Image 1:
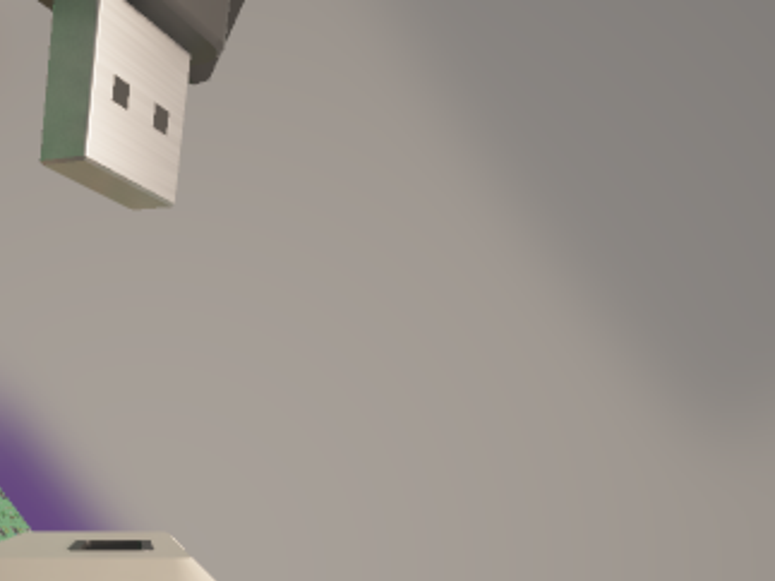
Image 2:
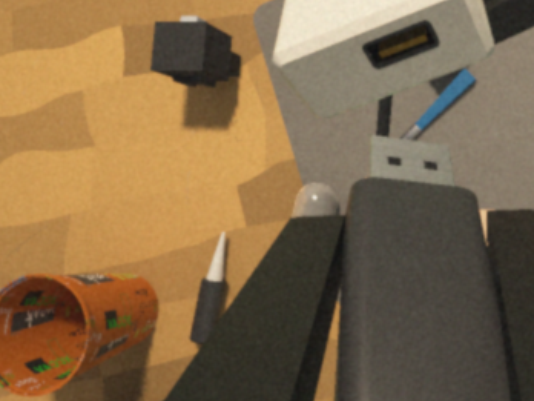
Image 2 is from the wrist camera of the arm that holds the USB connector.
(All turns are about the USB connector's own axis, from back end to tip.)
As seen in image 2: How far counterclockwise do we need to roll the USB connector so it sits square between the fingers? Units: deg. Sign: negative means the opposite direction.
15
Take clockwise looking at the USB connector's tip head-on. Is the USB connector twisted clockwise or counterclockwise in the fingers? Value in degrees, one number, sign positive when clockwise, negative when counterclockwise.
-15
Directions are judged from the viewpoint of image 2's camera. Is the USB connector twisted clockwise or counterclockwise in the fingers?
clockwise
